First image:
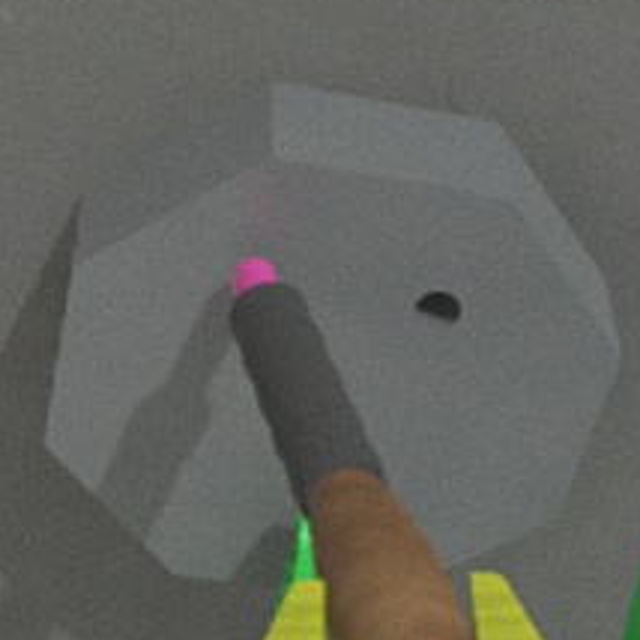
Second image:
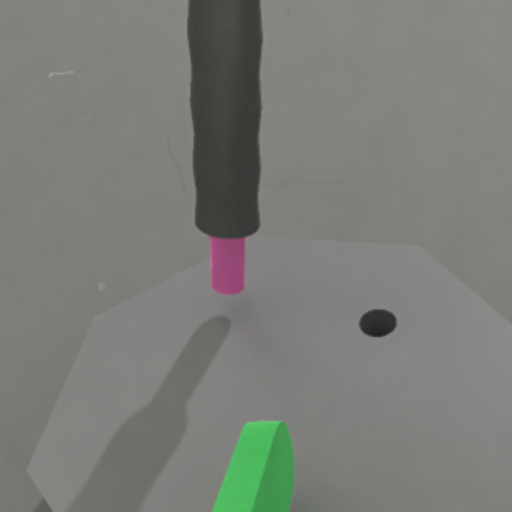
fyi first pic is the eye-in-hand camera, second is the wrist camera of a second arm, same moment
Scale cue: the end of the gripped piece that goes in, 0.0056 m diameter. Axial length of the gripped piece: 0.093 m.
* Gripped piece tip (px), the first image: [252, 277]
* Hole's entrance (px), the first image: [437, 310]
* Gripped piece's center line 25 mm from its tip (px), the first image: [289, 366]
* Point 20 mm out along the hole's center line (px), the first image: [447, 407]
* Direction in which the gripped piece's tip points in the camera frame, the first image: [-0.23, -0.49, 0.84]
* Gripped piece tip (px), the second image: [228, 285]
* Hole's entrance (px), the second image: [378, 322]
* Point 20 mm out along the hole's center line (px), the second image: [367, 232]
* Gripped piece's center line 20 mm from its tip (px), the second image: [227, 176]
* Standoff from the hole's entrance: 3.6 mm
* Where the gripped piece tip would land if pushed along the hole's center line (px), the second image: [233, 300]
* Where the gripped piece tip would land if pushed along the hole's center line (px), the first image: [252, 261]

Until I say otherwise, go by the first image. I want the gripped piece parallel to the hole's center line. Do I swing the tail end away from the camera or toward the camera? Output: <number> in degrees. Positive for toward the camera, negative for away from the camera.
-10.5

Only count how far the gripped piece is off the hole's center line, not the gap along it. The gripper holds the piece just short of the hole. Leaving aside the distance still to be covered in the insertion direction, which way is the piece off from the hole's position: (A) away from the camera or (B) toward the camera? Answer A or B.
B

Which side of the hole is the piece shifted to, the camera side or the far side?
The camera side, 9.3 mm.

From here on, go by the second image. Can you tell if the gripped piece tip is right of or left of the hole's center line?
Left
